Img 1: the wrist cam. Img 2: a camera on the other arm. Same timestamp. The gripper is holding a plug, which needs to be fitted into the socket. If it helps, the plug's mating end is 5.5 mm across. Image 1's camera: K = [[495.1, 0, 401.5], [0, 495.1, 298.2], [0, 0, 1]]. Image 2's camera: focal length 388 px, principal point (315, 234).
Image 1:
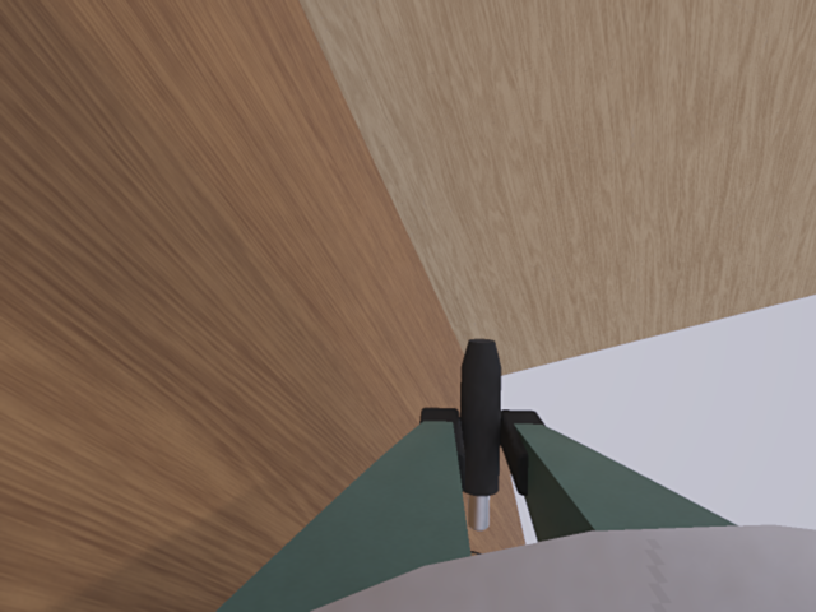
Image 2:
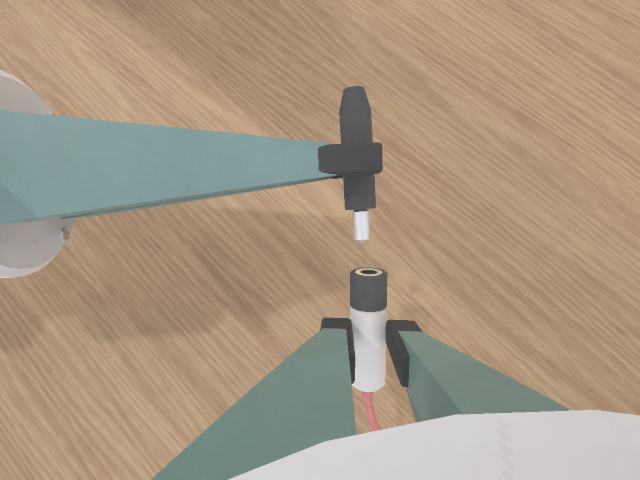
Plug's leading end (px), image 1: (478, 527)
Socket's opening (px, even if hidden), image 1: (471, 562)
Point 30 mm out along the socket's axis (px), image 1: (483, 453)
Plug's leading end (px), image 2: (362, 241)
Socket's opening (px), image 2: (368, 272)
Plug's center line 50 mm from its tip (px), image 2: (353, 89)
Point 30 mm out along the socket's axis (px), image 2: (369, 184)
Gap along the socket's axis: 10.9 mm
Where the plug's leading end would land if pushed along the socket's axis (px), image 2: (362, 272)
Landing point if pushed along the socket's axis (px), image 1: (473, 567)

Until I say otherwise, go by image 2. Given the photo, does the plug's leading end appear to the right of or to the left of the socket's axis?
Left

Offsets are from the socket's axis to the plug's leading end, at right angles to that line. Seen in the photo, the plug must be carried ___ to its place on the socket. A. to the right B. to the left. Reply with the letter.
A

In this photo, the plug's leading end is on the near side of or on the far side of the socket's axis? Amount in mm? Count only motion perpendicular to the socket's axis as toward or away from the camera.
Near side, 0.8 mm

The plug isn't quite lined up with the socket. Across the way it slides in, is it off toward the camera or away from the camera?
toward

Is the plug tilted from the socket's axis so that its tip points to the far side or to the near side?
Near side

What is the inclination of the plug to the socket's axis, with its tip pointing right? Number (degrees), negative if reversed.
4

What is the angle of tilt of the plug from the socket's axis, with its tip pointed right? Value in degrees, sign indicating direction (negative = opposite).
4

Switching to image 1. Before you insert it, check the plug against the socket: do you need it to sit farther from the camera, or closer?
Farther

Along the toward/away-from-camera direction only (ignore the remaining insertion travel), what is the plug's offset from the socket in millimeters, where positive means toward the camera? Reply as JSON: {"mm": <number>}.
{"mm": 2.3}
